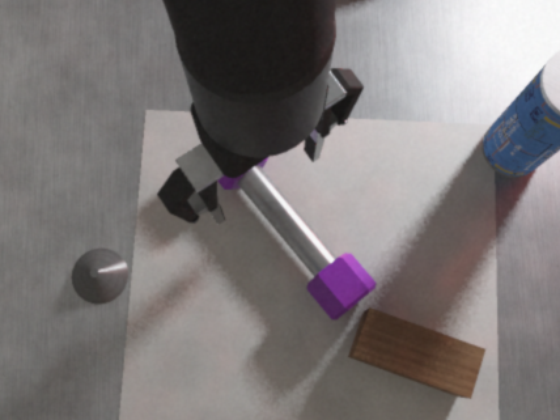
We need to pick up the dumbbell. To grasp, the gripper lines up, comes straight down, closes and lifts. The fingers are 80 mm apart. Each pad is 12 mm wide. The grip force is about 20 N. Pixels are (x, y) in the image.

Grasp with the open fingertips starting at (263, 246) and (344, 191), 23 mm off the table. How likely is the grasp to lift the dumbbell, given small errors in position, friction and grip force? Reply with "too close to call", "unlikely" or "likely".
too close to call
